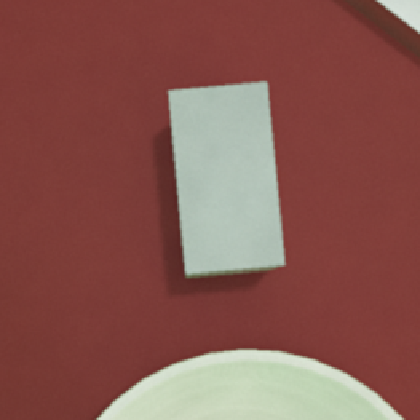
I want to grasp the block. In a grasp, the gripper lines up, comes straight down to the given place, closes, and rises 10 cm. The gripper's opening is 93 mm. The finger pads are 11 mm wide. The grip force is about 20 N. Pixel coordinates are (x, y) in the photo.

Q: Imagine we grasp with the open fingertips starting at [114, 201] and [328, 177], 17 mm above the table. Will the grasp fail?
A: No.
